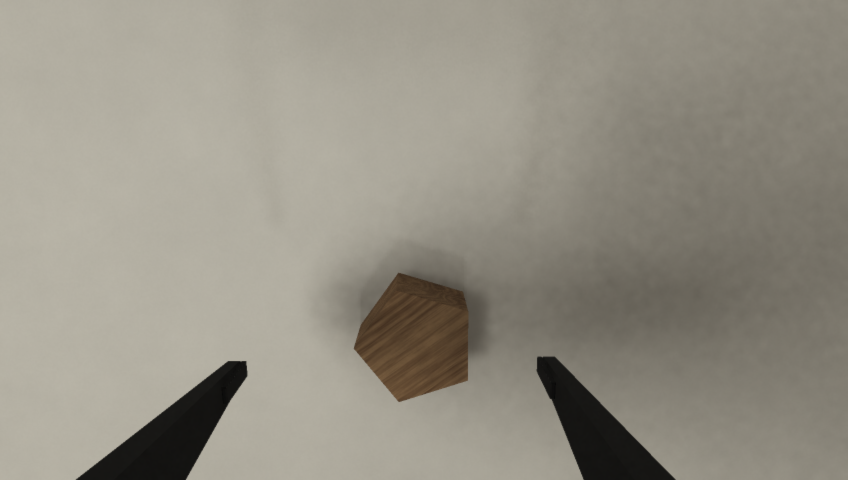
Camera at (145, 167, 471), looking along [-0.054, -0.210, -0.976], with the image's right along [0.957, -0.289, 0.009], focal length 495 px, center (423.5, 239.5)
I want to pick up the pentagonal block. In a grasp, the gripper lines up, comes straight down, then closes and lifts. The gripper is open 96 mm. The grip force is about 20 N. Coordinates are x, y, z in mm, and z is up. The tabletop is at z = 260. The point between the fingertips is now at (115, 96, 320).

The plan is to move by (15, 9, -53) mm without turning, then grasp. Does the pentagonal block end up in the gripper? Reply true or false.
false
